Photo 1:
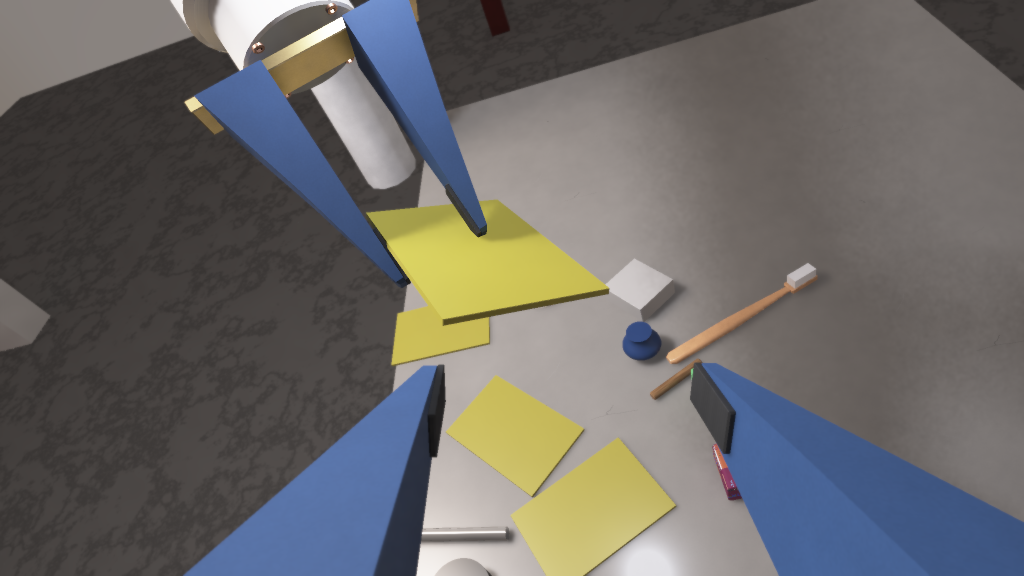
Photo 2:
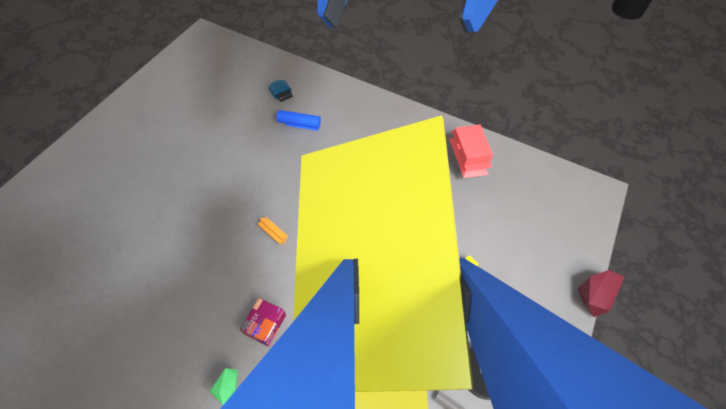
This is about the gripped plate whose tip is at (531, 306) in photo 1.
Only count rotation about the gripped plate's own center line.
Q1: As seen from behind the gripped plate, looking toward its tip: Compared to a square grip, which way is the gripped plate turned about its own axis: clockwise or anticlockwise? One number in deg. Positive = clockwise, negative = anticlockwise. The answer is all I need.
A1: -27
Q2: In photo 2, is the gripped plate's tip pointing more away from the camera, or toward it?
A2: away
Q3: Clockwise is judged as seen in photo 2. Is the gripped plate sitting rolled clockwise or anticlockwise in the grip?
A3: anticlockwise
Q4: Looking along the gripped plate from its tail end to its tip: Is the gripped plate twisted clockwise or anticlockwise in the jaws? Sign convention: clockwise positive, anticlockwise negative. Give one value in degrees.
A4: -27
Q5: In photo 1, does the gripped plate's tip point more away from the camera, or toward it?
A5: toward
